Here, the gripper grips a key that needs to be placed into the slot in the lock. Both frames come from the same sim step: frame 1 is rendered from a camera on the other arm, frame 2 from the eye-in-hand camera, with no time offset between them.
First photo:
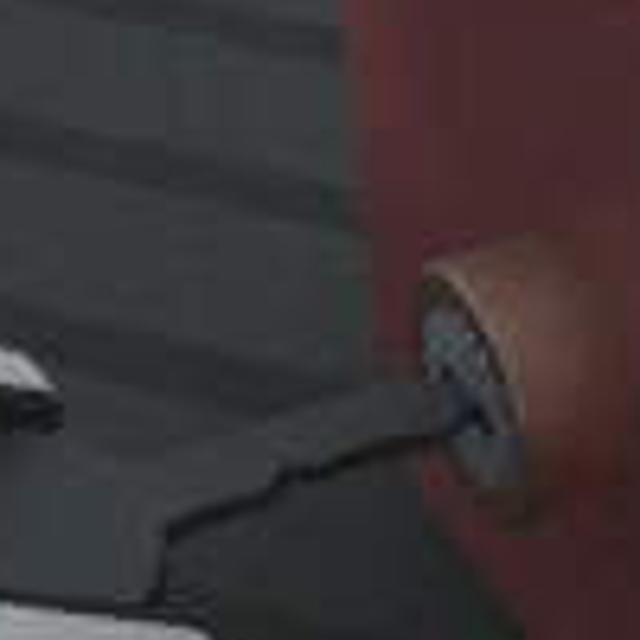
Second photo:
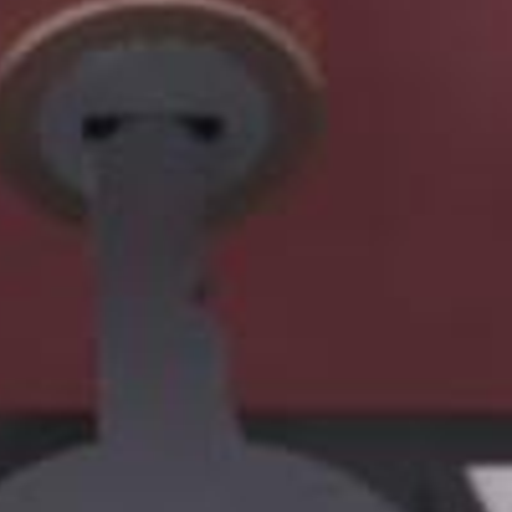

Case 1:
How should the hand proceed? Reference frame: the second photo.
It's lined up and straight, so slide it straight in.
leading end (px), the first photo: (464, 400)
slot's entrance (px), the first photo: (466, 400)
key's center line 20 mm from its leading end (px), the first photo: (204, 489)
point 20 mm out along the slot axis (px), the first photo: (206, 488)
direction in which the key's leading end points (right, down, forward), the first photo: [0.84, -0.31, 0.45]
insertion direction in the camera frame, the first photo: [0.84, -0.31, 0.45]
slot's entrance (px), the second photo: (152, 127)
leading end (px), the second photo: (152, 128)
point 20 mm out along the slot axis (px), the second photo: (172, 390)
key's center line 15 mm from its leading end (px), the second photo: (167, 320)
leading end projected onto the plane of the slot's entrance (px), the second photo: (152, 127)
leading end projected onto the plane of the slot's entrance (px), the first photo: (466, 400)
